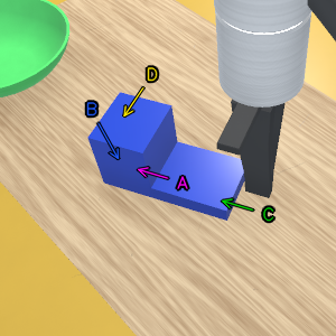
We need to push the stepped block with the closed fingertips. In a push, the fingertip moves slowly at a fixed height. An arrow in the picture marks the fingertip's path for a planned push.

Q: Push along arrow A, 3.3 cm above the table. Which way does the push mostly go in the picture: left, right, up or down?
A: left

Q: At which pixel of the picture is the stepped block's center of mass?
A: (153, 154)

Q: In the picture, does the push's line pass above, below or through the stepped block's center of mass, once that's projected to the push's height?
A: Below it

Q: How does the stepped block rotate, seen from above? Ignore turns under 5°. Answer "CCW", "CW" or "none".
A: CW
